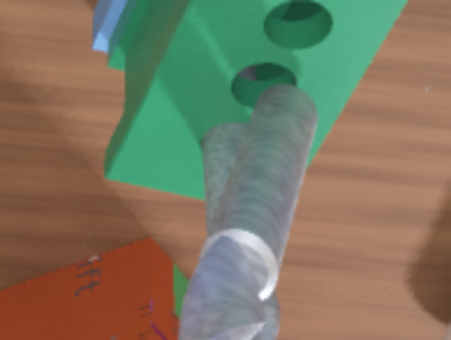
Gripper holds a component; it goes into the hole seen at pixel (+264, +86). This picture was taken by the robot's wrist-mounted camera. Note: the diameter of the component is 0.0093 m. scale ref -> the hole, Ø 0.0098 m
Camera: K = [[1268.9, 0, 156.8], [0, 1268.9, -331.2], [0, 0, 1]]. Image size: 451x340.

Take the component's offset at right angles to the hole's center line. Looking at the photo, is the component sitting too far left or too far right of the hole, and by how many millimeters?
Too far right, 2.9 mm

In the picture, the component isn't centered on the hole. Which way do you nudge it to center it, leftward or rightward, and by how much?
Leftward, 2.9 mm

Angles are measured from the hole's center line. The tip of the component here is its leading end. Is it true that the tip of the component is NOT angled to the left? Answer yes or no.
yes

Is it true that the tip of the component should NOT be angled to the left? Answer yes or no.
no

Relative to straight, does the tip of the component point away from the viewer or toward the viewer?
away

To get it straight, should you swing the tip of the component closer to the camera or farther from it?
closer

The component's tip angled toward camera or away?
away

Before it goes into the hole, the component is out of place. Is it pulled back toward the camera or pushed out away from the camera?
Pushed out
